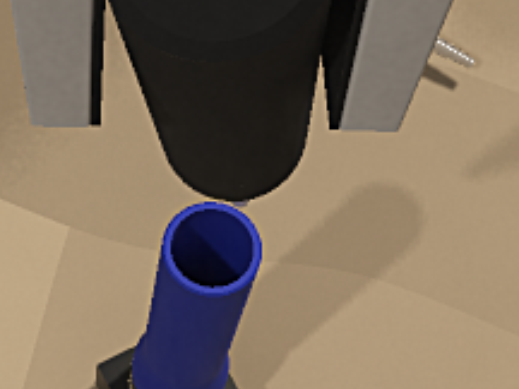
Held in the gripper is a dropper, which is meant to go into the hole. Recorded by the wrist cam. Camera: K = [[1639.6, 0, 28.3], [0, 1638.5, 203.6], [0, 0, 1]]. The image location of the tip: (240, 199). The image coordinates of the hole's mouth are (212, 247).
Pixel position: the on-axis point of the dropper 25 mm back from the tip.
(237, 172)
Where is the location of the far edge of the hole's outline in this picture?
(222, 210)
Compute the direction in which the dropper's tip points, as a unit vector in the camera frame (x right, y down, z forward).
[0.14, 0.12, 0.98]
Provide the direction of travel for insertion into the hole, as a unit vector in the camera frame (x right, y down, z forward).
[0.02, 0.35, 0.94]
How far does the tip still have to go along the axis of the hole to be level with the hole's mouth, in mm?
33 mm
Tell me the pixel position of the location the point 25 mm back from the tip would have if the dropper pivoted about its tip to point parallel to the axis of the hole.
(262, 122)
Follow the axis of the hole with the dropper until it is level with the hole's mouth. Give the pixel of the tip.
(217, 278)
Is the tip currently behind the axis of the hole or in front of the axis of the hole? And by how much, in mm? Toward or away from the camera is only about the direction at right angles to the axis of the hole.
In front, 5 mm
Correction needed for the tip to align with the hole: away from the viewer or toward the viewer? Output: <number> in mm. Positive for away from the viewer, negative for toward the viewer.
+5
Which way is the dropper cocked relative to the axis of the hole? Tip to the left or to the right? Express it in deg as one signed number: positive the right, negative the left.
+3
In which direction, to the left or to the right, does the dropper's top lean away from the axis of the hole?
Left
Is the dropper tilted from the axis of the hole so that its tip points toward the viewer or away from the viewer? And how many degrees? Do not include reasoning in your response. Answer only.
Away, 15°
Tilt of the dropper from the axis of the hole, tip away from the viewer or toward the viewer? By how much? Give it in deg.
Away, 15°
